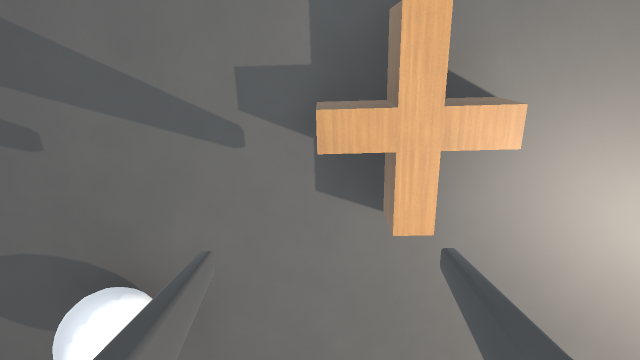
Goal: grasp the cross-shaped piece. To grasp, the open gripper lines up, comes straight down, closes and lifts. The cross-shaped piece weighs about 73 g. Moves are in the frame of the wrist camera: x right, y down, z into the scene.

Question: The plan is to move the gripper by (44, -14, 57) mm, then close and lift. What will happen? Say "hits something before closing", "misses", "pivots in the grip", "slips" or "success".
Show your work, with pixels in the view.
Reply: Open fingertips: (319, 213) and (483, 211)
Their height above the table: 10 mm
Way in: clear.
The fingers overlap it by 21 mm from their tips.
Width at the pads: 20 mm
Once gripped, the pads press on it head-on.
Weight: about 73 g
Center of mass: (412, 123), 52 mm horizontally from the middle of where it's gripped
The pads can hold that.
Answer: success
